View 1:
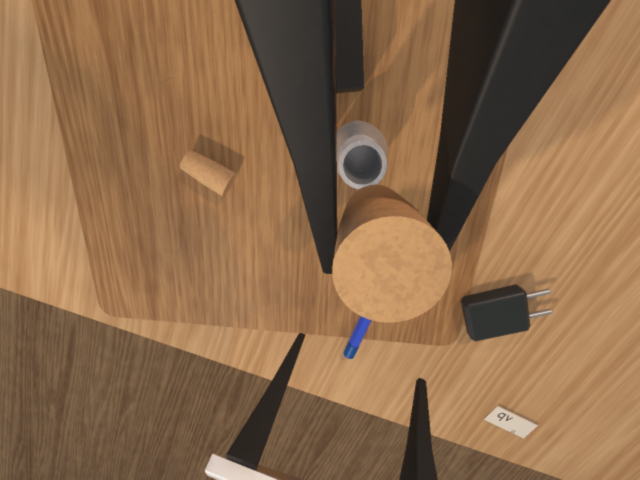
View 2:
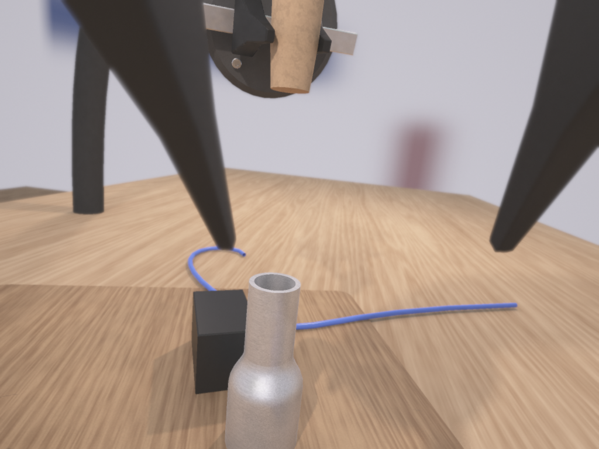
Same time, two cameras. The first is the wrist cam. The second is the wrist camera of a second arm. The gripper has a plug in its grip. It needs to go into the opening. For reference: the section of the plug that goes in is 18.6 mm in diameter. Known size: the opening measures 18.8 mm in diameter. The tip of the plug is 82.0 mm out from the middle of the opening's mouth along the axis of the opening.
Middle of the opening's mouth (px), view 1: [362, 165]
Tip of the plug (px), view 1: [374, 214]
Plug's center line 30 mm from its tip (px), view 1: [388, 261]
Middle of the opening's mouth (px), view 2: [275, 282]
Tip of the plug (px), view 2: [290, 90]
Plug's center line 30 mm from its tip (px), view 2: [297, 7]
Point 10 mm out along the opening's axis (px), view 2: [276, 261]
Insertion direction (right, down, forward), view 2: [-0.10, 0.97, 0.22]
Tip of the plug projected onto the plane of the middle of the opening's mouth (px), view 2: [272, 282]
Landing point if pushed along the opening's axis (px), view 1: [360, 166]
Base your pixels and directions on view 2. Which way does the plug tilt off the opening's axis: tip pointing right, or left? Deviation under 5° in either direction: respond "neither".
neither
